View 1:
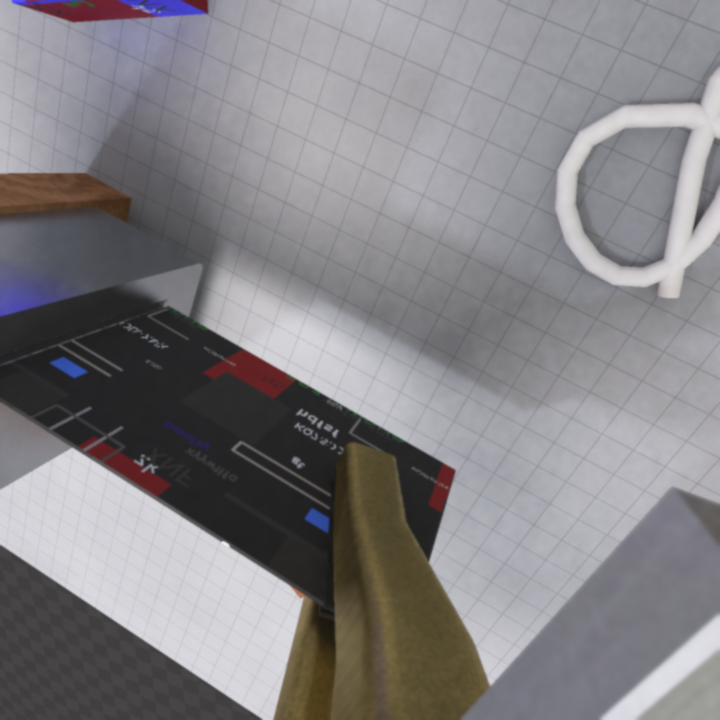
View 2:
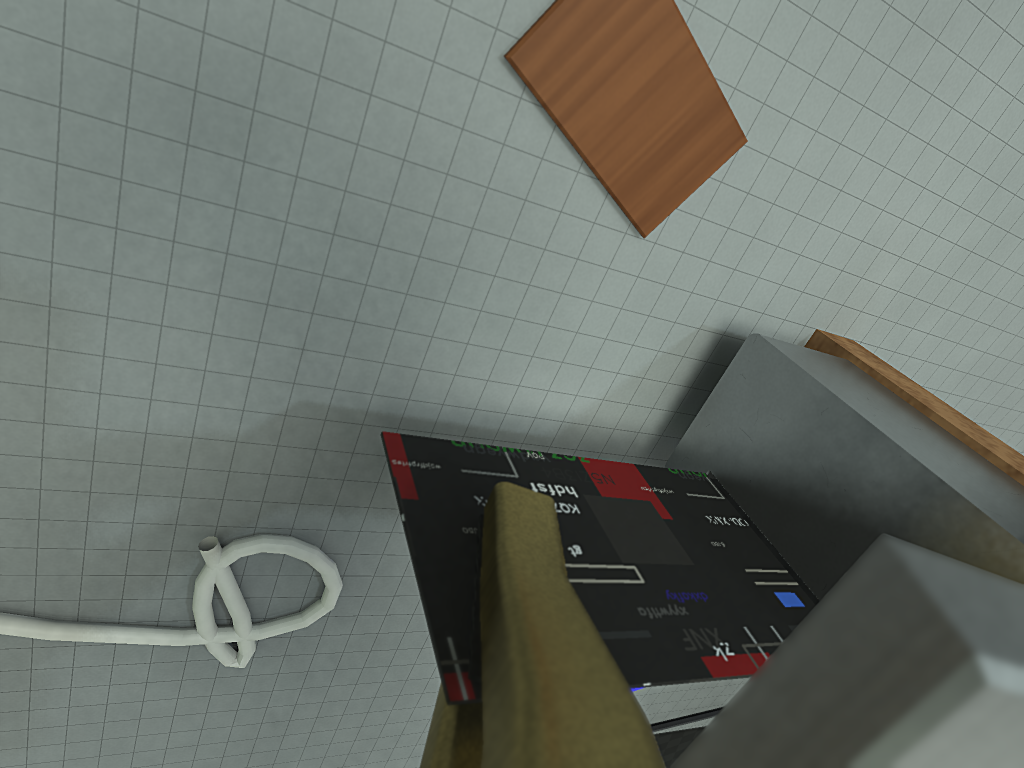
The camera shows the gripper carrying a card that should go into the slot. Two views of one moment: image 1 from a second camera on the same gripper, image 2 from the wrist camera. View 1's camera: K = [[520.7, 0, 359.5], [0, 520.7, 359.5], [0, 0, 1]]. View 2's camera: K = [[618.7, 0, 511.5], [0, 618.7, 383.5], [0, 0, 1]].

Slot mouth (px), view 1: [84, 332]
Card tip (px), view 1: [88, 335]
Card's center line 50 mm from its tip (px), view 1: [281, 449]
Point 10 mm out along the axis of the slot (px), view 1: [120, 353]
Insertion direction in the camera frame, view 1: [-0.87, -0.48, 0.13]
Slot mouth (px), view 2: [775, 557]
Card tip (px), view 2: [772, 555]
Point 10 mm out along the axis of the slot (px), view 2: [745, 556]
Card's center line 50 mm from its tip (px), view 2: [591, 547]
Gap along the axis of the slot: 1.1 mm
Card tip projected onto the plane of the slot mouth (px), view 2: [775, 555]
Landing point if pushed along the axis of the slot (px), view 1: [84, 332]
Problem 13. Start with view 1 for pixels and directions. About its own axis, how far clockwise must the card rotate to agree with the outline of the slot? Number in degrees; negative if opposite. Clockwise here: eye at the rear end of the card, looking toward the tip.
0
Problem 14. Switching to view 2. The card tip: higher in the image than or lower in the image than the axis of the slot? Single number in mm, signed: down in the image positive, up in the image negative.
-0.3
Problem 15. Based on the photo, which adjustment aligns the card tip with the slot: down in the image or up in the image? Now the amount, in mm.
Down, 0.3 mm
